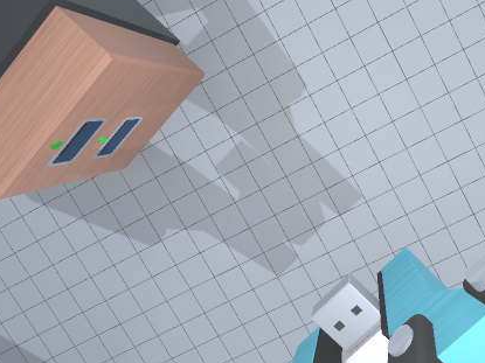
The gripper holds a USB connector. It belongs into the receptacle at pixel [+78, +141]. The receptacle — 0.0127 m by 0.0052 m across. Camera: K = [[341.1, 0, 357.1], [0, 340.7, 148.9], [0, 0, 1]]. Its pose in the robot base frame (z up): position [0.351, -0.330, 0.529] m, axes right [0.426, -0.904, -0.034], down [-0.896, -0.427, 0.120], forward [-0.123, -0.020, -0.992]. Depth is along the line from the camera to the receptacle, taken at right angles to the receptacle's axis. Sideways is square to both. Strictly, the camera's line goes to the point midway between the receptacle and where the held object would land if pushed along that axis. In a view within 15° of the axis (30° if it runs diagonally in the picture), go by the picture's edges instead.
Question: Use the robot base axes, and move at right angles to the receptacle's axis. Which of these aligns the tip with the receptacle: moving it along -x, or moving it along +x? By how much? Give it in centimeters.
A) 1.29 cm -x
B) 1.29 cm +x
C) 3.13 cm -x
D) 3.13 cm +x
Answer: A
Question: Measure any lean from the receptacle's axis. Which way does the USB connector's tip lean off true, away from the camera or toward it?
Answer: Toward
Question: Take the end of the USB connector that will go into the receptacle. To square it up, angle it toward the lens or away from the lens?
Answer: Away from the lens
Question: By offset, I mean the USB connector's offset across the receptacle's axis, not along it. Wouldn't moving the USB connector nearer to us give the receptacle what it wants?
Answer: No
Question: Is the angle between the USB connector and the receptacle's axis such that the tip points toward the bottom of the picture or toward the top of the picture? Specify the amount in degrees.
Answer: up, 1°
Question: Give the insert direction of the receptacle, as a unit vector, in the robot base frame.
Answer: [0.31, 0.95, 0.00]
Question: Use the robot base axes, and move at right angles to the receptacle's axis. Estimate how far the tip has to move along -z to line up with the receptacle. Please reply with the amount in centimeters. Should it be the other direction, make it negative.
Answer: +0.19
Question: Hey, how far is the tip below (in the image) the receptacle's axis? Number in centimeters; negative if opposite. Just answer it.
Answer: -1.07
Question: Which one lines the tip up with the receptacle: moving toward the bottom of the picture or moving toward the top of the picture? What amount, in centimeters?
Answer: down, 1.07 cm
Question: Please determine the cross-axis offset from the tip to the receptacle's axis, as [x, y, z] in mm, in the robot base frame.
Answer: [-12.9, 4.2, -1.9]
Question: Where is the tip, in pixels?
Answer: (330,294)
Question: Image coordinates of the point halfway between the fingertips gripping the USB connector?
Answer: (381,327)
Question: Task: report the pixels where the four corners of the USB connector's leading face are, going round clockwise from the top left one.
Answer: (312,306), (349,272), (348,282), (309,318)
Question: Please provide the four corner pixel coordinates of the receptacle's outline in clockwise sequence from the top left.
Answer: (85,121), (104,120), (71,160), (50,164)
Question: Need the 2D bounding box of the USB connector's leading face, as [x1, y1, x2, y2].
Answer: [309, 272, 349, 318]
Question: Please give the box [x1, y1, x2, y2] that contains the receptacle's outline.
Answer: [50, 120, 104, 164]
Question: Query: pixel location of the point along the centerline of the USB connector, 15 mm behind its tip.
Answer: (377,339)
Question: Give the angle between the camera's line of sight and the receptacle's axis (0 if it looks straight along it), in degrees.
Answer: 65°
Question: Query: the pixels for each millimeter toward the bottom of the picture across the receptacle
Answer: 5.2
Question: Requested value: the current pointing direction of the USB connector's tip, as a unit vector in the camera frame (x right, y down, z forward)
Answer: [-0.70, -0.70, -0.08]
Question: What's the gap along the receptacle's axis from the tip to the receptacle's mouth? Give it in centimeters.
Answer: 6.37 cm
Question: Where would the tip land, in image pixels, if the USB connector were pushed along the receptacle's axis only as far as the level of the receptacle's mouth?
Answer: (109,96)
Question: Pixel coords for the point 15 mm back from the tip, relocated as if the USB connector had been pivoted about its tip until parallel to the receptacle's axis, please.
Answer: (379,338)
